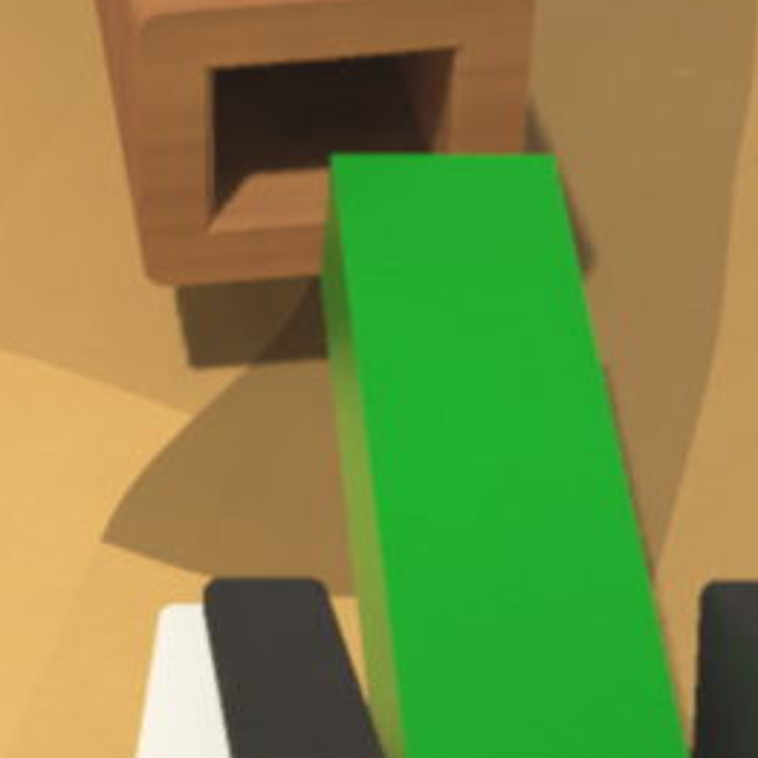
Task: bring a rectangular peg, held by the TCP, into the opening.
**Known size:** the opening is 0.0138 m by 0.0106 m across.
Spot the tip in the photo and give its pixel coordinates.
(434, 217)

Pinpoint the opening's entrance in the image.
(333, 141)

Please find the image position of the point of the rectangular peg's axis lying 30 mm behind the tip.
(502, 627)

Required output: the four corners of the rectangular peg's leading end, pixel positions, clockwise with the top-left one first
(331, 154), (553, 154), (533, 277), (320, 276)

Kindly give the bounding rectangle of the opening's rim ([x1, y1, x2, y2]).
[214, 53, 456, 225]

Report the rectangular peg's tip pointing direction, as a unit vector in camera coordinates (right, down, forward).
[0.03, -0.66, 0.75]

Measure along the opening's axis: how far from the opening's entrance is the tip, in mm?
7.1 mm

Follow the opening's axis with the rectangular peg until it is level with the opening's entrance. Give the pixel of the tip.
(410, 145)

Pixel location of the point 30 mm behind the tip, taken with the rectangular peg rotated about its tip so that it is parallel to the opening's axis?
(561, 592)

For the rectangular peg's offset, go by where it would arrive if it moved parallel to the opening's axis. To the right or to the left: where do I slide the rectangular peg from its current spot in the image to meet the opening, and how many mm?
To the left, 4.1 mm

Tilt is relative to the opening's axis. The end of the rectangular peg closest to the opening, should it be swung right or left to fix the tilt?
It should be swung left.

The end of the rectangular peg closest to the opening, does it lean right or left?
It leans right.

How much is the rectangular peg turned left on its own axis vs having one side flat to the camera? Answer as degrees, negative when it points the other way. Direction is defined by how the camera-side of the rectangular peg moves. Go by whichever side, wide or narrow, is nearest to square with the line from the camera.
-12.4

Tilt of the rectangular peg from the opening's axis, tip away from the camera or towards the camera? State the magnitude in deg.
towards, 2.6°

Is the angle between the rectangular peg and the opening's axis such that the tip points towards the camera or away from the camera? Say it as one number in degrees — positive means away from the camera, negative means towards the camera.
-2.6

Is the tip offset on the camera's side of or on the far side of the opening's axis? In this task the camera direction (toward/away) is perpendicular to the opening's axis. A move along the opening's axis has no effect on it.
far side

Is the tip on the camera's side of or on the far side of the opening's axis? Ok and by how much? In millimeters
far side, 1.9 mm

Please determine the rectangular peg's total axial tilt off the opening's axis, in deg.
6.5°
